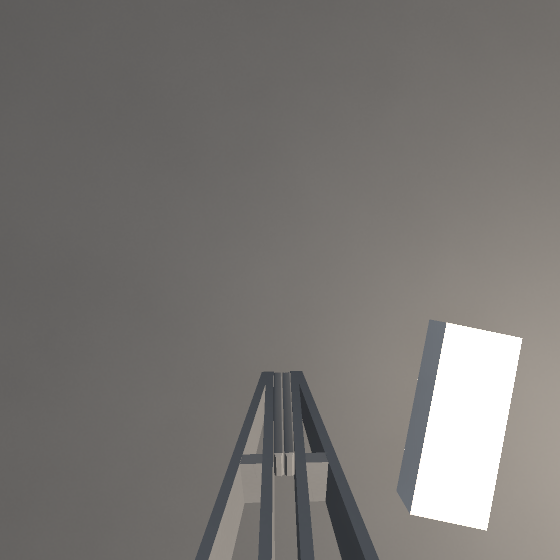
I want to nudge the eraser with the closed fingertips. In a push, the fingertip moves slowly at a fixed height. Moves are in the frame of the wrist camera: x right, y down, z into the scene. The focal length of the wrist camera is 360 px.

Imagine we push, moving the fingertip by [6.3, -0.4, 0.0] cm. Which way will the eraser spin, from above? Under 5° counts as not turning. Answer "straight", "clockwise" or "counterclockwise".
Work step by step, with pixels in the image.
The push goes from [282, 381] to [514, 365].
In the image, it goes mostly right.
The center of mass is at [456, 418].
The push's line passes above the center of mass.
Pushing right, above the center of mass, turns it clockwise.
Answer: clockwise

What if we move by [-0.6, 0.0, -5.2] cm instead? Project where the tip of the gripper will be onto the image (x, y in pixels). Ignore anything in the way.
[234, 497]
